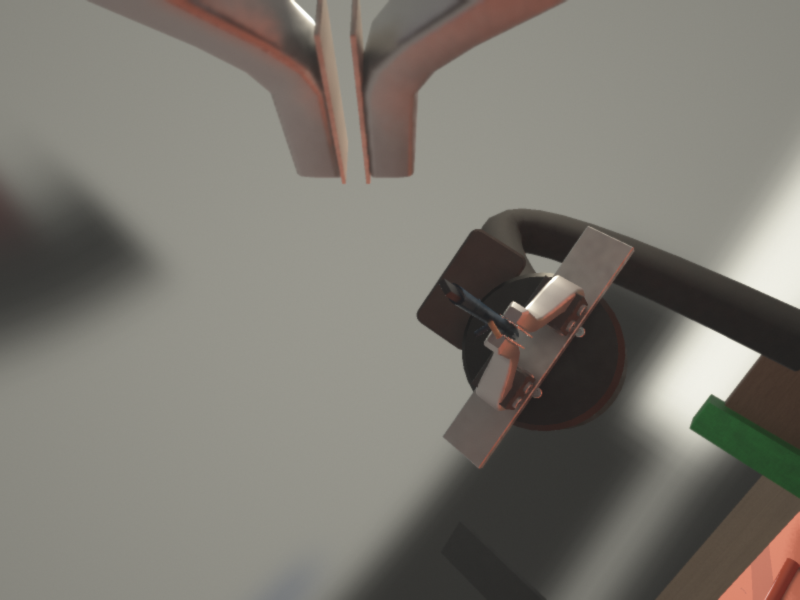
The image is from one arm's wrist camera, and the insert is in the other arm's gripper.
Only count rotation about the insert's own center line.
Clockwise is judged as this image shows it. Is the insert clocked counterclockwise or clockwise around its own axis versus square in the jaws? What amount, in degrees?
24° clockwise
